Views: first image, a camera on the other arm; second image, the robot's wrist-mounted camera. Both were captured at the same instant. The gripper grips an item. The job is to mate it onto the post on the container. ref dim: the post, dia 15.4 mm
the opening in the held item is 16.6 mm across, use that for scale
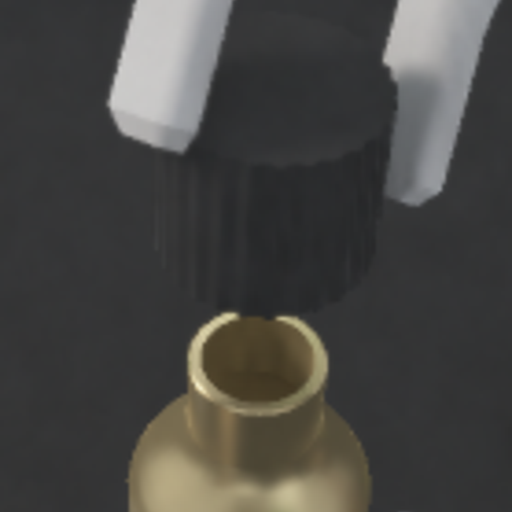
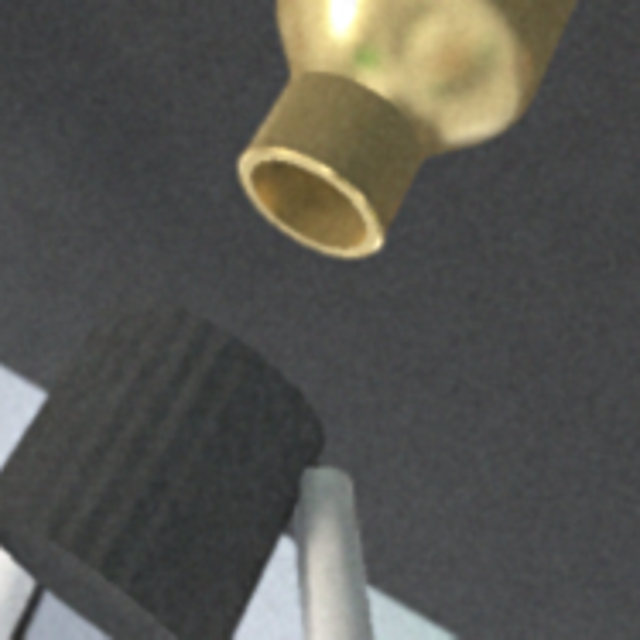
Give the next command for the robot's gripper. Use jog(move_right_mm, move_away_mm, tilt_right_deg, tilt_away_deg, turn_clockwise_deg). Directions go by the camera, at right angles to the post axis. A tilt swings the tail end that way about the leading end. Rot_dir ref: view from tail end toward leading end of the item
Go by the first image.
jog(0.0, -0.1, -1, 1, 0)

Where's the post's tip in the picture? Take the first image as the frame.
(257, 358)

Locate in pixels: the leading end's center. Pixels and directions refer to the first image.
(265, 235)

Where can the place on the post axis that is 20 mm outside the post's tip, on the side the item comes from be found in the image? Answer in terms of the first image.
(265, 225)

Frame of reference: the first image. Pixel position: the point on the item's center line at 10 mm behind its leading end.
(270, 160)

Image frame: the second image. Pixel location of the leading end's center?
(212, 374)

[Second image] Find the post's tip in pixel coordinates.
(307, 205)

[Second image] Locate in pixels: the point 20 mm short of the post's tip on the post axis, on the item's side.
(204, 388)

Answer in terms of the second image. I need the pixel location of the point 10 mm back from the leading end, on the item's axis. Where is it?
(151, 482)

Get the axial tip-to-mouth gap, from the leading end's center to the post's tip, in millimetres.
19

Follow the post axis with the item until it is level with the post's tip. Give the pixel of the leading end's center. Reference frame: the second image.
(307, 204)

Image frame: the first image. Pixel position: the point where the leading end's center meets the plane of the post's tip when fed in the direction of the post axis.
(257, 357)
